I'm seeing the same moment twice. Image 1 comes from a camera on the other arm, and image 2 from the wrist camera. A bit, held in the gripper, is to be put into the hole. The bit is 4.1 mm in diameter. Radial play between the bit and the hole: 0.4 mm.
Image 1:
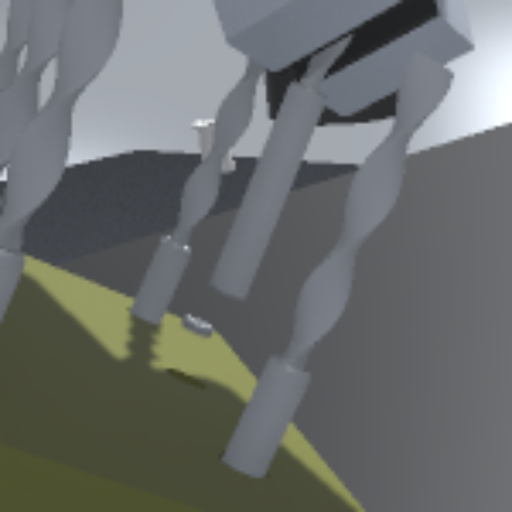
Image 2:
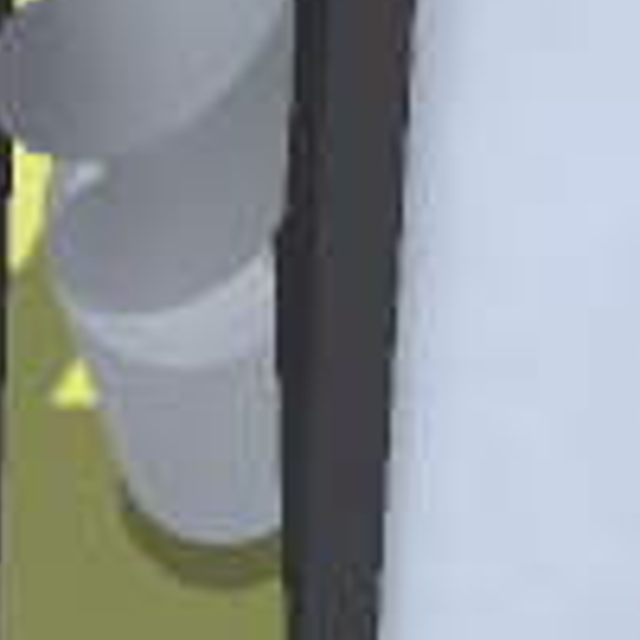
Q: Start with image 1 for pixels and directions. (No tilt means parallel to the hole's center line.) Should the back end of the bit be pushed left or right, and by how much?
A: Right, 2°
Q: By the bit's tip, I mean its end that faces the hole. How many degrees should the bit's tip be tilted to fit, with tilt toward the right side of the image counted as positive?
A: -2°
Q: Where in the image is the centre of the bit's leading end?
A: (226, 294)
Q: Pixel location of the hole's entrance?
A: (186, 378)
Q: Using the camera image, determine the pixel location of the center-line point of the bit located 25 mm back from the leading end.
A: (316, 70)
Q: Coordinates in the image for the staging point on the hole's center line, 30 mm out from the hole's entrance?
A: (303, 121)
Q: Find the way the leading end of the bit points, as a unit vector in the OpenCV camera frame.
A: [-0.40, 0.89, 0.20]
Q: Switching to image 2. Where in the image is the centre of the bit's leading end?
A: (222, 440)
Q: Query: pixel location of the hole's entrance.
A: (225, 478)
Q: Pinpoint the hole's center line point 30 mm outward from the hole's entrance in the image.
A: (223, 289)
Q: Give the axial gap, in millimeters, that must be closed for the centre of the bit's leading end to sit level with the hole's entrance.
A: 10.2 mm
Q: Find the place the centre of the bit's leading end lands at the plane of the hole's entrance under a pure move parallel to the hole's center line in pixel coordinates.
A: (223, 488)
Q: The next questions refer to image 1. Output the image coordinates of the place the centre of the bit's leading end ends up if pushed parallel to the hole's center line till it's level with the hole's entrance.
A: (187, 379)
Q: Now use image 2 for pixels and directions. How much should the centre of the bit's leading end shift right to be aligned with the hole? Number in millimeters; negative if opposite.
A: +0.1
